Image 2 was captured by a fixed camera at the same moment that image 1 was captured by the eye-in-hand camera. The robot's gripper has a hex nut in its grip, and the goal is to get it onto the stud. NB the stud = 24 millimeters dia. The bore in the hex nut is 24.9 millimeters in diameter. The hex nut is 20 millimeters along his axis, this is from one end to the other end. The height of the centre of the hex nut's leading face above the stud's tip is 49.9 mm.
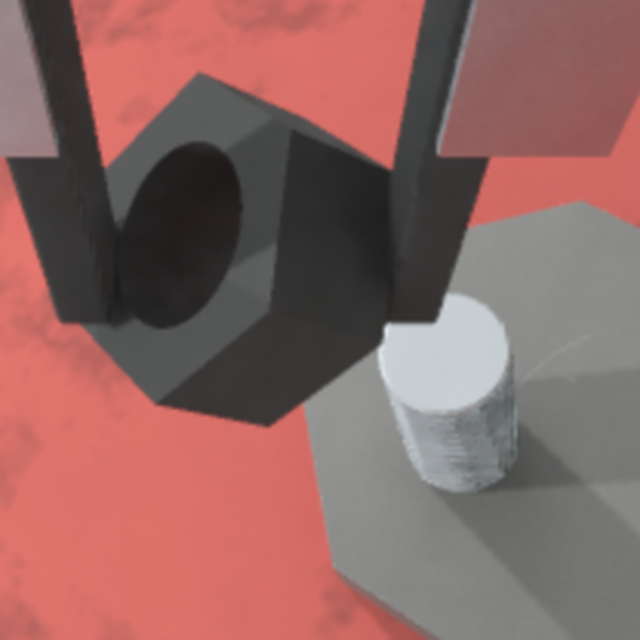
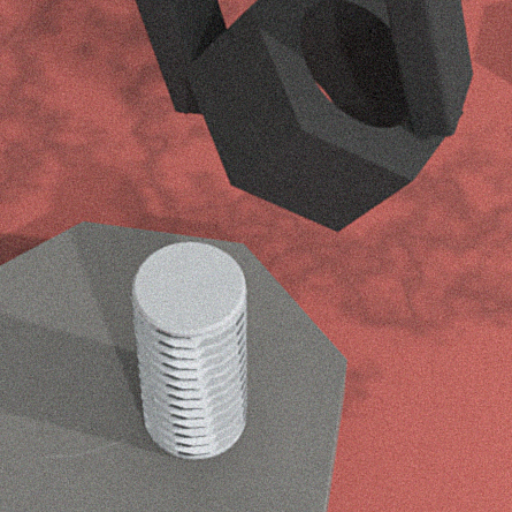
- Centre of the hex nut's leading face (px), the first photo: (289,270)
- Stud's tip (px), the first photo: (444,351)
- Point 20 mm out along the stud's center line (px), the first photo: (435,304)
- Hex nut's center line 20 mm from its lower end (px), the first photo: (179,235)
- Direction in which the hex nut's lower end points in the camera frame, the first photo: [0.73, 0.19, 0.65]
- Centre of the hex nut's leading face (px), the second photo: (288,119)
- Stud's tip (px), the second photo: (188,285)
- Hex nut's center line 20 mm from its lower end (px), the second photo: (358,63)
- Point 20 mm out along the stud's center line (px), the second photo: (185,224)
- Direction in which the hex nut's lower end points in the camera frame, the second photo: [-0.49, 0.47, 0.73]
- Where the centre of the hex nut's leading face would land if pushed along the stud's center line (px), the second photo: (284,284)
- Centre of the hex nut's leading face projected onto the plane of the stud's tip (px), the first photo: (341,393)
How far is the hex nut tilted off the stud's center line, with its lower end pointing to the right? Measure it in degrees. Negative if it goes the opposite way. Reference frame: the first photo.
+35
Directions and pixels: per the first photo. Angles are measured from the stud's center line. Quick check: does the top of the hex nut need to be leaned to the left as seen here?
No.
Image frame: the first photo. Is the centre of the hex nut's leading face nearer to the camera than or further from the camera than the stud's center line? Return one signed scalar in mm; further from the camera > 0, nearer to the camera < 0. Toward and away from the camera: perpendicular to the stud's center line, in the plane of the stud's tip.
-2.0
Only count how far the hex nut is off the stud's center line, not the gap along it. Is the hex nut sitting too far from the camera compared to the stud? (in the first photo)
No
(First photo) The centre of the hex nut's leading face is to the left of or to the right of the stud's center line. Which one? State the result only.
Left
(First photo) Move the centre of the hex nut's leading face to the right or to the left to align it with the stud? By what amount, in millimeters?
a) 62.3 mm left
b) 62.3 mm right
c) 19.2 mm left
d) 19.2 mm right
d
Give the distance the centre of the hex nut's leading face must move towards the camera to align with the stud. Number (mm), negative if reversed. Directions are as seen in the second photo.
0.0
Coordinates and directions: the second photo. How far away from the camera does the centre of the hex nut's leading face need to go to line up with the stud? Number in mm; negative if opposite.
0.0
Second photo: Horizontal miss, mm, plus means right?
19.3 mm
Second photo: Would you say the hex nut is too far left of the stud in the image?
No
